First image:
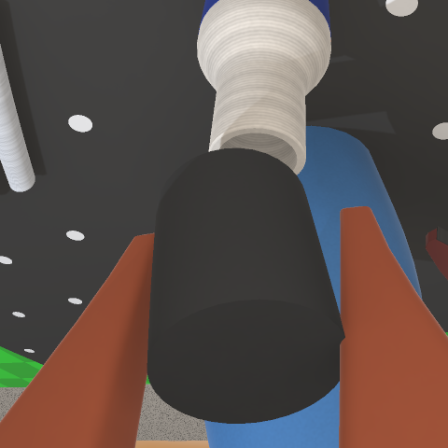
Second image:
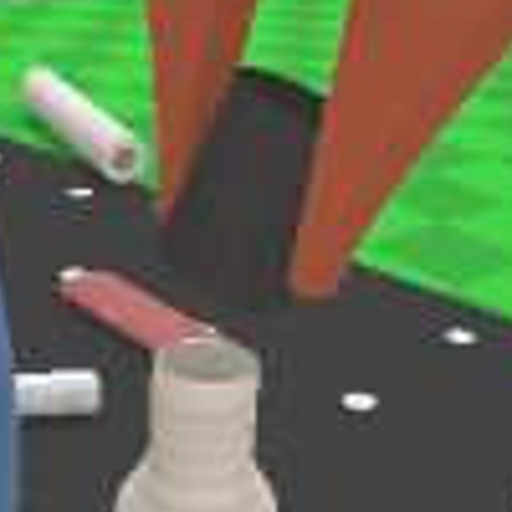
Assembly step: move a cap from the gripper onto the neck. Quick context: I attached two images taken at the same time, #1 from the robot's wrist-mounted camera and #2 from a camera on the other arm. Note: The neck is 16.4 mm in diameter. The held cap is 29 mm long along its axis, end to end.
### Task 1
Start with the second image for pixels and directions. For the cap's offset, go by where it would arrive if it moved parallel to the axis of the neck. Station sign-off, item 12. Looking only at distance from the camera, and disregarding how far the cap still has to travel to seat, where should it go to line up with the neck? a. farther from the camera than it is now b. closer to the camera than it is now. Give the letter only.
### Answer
b

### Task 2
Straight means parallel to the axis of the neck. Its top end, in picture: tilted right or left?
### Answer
right

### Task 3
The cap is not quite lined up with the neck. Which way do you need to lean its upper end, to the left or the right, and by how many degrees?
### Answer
To the left, 21°

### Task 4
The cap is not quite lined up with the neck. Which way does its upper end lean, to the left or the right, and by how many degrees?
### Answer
To the right, 21°

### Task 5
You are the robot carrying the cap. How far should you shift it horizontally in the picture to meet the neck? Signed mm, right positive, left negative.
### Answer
-1.6 mm

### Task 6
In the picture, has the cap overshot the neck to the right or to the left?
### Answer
It has overshot to the right.
